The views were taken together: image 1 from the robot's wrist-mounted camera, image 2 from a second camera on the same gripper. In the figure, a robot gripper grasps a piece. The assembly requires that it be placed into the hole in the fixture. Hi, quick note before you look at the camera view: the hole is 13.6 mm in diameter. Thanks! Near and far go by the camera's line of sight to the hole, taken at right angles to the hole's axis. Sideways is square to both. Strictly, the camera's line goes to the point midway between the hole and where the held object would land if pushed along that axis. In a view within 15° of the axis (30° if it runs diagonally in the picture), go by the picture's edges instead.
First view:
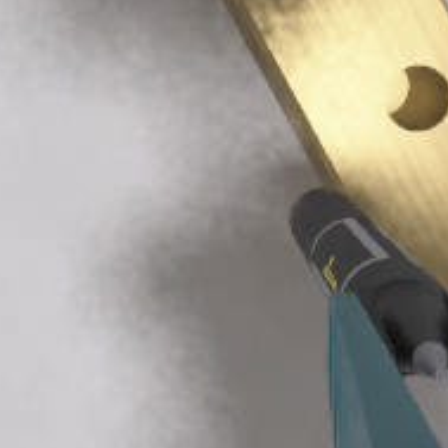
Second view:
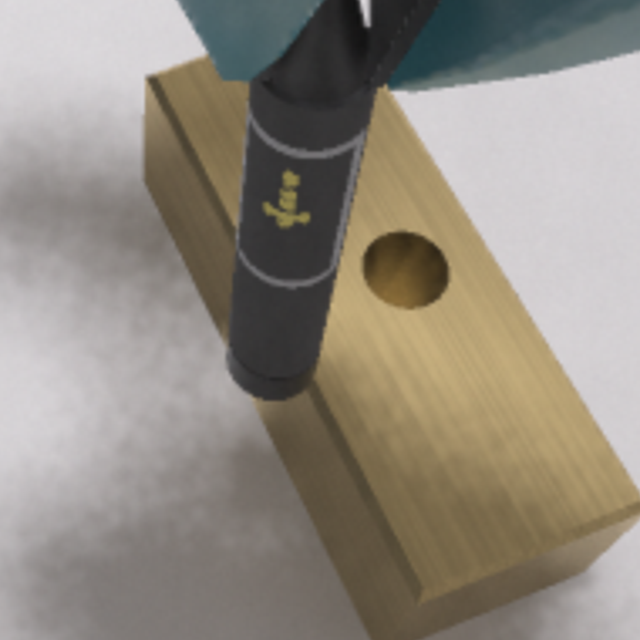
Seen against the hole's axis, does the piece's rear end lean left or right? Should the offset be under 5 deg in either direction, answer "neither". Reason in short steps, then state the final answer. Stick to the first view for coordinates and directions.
Leading end at [322, 219]
50 mm back along its center line: [364, 274]
If it were straight, that would be at [374, 284]
The difference has a component of 9.4 px left
At about 6.81 px/mm, that's 9.4 / 6.81 = 1.4 mm
Its rear end leans asin(1.4 / 50) = 2° that way, so its leading end points right
Final answer: neither
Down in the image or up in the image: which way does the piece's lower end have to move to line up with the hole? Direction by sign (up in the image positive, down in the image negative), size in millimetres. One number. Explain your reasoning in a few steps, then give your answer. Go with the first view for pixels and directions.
Leading end at [322, 219], hole at [418, 98]
Gap along the axis ≈ 11.4 mm
Pushed straight in, it lands at [313, 209]
Its miss has a component of 110.8 px down in the image
Scale that way ≈ 4.87 px/mm
Offset = 110.8 / 4.87 = 22.8 mm
Final answer: 22.8
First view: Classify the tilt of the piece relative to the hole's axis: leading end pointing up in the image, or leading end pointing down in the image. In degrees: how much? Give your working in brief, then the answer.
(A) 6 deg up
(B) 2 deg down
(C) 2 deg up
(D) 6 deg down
Leading end at [322, 219]
50 mm back along its center line: [364, 274]
If it were straight, that would be at [374, 284]
The difference has a component of 9.6 px up in the image
At about 6.63 px/mm, that's 9.6 / 6.63 = 1.4 mm
Its rear end leans asin(1.4 / 50) = 2° that way, so its leading end points down in the image
Final answer: B
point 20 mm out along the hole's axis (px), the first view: [444, 106]
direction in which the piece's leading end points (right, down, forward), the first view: [0.04, -0.12, 0.99]
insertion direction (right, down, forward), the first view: [0.01, -0.15, 0.99]
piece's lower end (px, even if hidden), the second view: [270, 362]
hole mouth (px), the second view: [405, 269]
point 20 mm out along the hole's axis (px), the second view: [428, 211]
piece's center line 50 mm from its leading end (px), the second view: [296, 192]
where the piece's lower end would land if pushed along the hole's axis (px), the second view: [264, 389]
